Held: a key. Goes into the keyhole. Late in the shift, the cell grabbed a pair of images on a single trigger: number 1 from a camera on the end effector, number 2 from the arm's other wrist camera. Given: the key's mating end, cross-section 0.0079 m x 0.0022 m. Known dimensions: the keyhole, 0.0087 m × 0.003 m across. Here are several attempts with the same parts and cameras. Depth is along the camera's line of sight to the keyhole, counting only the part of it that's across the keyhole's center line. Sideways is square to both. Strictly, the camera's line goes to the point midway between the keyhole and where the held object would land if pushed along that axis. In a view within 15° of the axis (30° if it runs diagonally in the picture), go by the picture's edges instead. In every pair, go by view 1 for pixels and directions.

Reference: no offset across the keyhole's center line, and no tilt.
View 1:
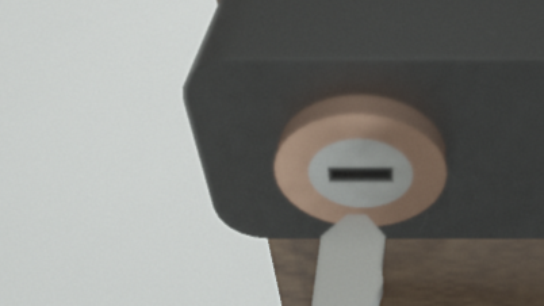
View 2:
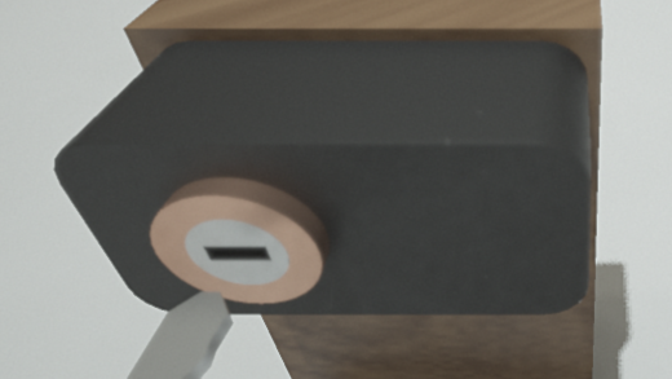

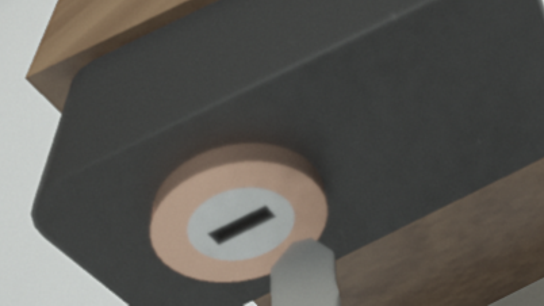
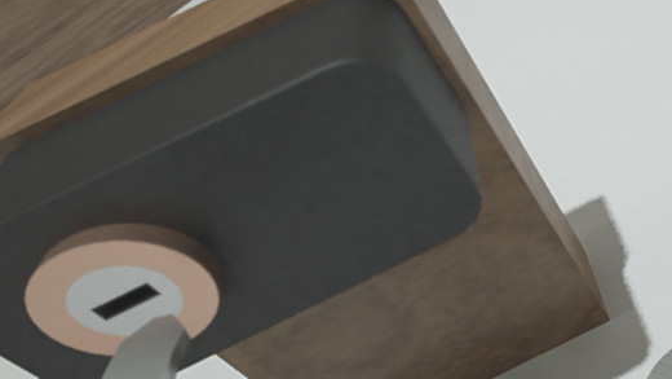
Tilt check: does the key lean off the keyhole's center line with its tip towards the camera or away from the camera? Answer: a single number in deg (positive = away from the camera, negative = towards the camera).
4
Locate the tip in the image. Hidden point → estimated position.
x=303, y=246
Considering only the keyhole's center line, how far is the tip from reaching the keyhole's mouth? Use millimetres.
7.0 mm

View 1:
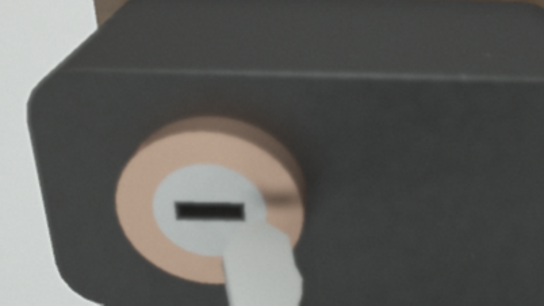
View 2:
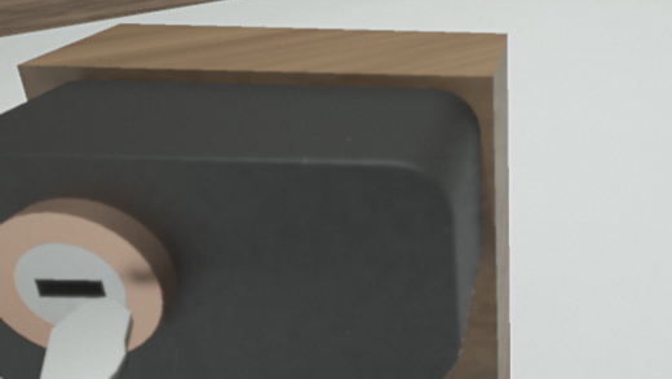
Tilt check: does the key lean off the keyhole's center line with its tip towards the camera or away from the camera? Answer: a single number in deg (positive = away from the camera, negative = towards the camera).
-8
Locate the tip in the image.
x=250, y=227
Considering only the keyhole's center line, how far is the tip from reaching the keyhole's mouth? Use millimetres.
2.8 mm

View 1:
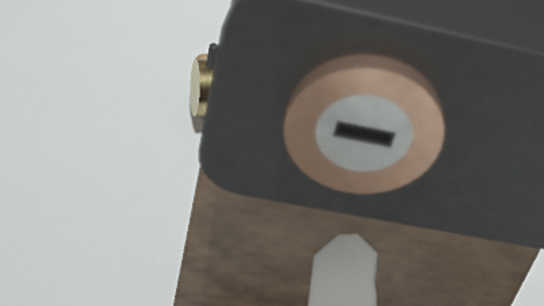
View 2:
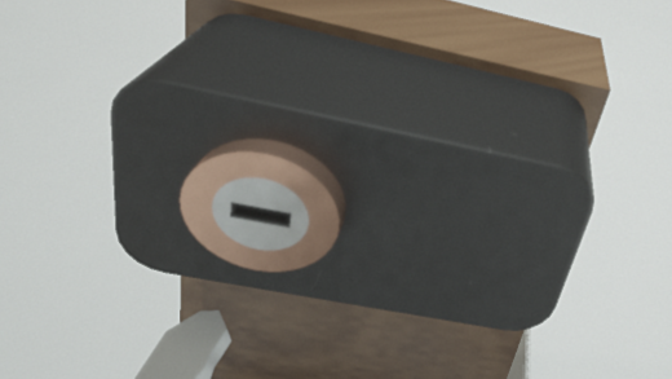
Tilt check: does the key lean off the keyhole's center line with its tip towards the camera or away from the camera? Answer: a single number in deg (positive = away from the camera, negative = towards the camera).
0
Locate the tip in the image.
x=348, y=240
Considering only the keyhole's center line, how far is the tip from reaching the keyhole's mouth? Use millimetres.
14.1 mm

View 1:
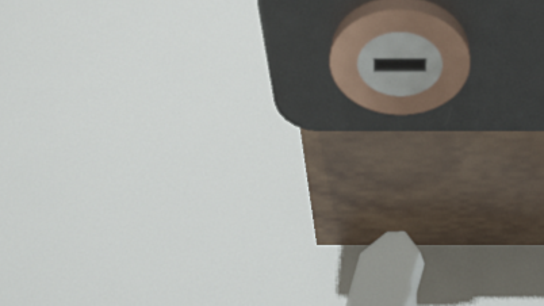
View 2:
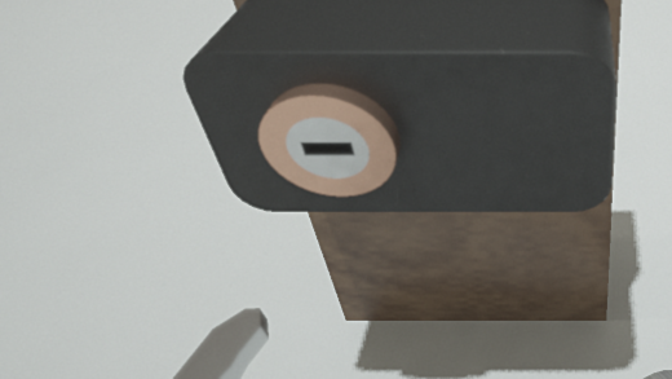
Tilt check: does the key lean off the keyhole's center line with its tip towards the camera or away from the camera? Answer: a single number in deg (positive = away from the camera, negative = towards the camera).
5
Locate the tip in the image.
x=398, y=238
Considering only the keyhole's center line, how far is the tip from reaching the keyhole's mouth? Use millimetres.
30.1 mm
